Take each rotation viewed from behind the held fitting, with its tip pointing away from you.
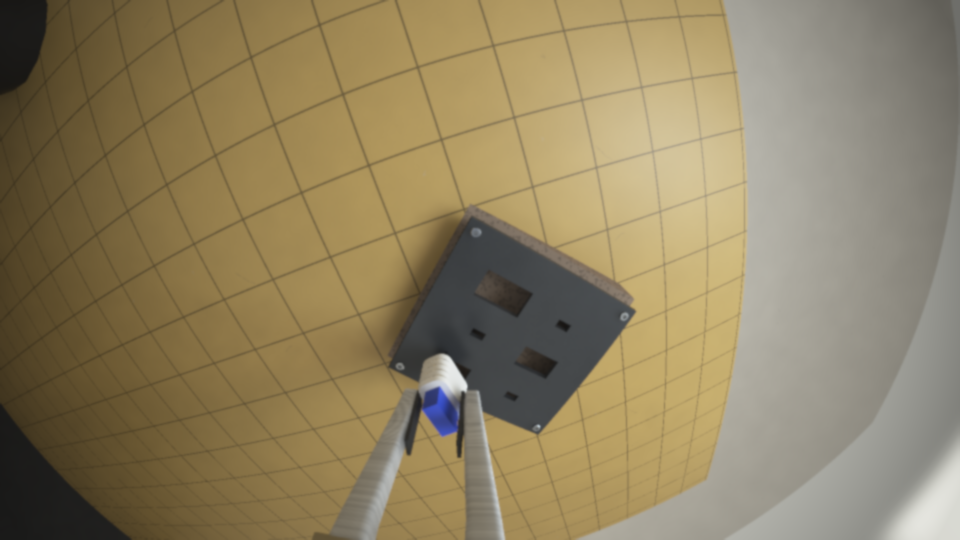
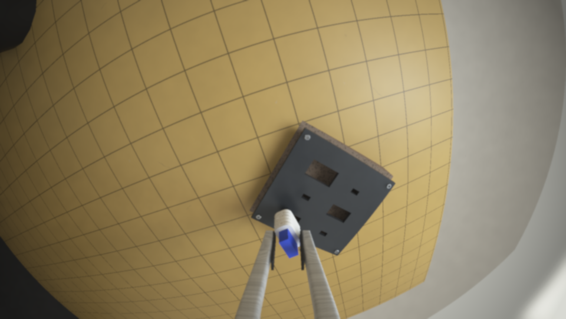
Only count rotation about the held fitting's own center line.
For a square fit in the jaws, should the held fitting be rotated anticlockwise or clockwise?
Clockwise

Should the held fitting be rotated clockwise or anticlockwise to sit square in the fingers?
Clockwise
